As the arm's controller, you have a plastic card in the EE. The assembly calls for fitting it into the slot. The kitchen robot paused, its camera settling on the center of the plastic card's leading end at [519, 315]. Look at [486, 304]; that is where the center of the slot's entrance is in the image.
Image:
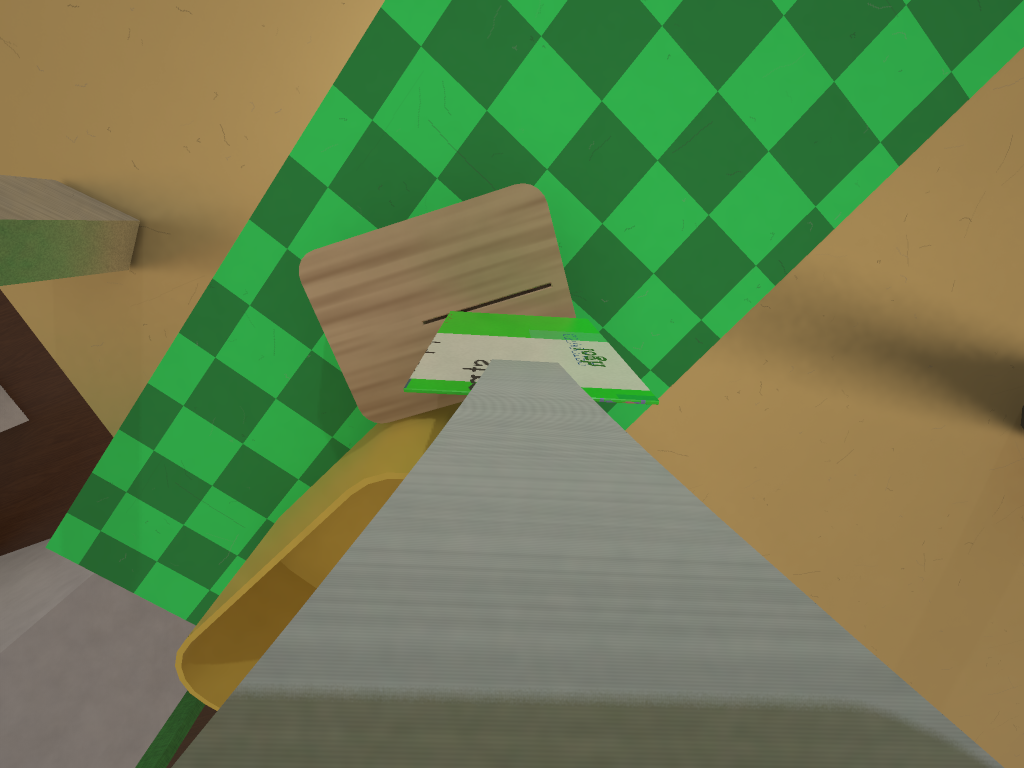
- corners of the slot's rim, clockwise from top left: [424, 321], [548, 284], [548, 287], [425, 324]
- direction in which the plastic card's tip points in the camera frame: [-0.02, -0.34, 0.94]
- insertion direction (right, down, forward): [-0.02, -0.34, 0.94]

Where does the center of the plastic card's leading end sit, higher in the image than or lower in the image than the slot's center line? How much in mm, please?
lower, 3 mm

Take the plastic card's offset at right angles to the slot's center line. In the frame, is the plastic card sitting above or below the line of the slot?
Below
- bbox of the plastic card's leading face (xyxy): [453, 311, 583, 320]
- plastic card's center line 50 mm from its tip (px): [525, 350]
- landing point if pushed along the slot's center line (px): [518, 312]

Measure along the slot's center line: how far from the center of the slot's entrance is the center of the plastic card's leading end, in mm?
Can't tell exactly when looking along the axis: about 0 to 16 mm. A look from the side would help.

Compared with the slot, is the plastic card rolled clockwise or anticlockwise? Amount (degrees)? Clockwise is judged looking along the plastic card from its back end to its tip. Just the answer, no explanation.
clockwise, 20°

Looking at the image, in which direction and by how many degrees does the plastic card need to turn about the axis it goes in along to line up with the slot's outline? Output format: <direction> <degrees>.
counterclockwise 20
